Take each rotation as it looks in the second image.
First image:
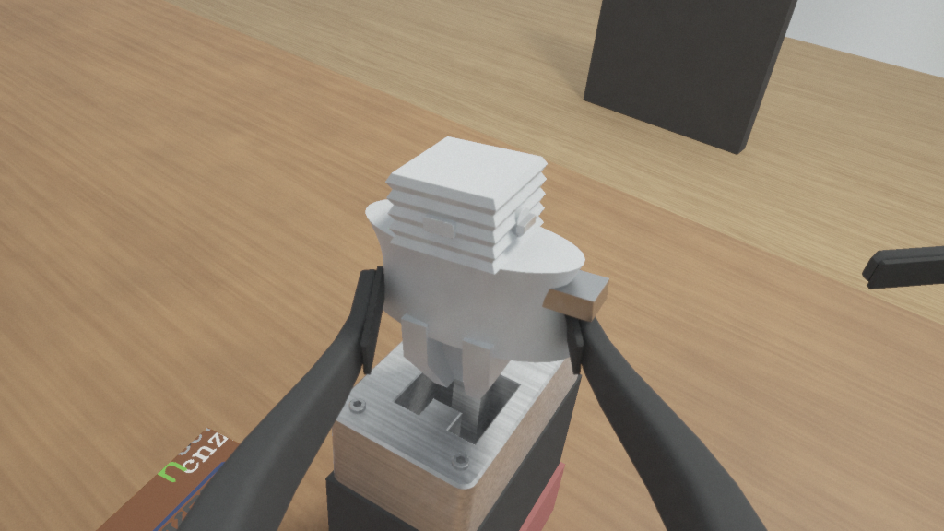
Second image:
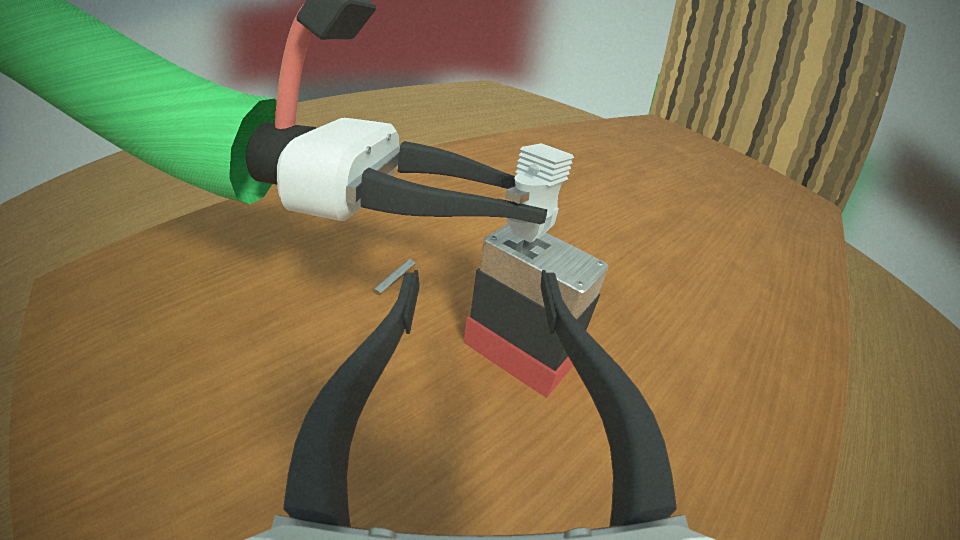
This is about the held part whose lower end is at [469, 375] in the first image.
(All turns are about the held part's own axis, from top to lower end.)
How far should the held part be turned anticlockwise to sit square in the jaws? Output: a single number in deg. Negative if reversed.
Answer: 29

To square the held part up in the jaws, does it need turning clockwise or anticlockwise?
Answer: anticlockwise
